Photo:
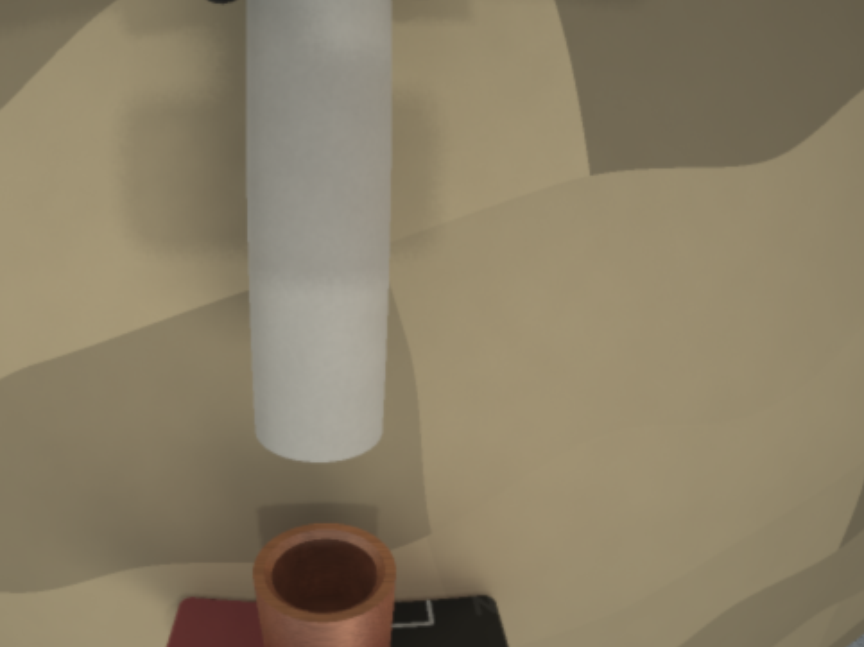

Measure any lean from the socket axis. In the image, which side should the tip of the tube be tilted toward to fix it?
Right

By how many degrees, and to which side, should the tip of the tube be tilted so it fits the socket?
2° to the right

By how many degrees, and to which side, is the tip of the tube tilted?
2° to the left

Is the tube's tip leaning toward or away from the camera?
It's leaning toward the camera.

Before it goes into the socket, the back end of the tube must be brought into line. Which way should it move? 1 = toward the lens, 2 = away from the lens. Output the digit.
1

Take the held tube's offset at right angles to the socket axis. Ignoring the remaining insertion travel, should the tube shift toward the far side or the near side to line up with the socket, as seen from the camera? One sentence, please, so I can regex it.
It should shift toward the far side.

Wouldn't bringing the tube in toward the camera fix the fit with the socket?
No

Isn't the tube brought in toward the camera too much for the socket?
Yes
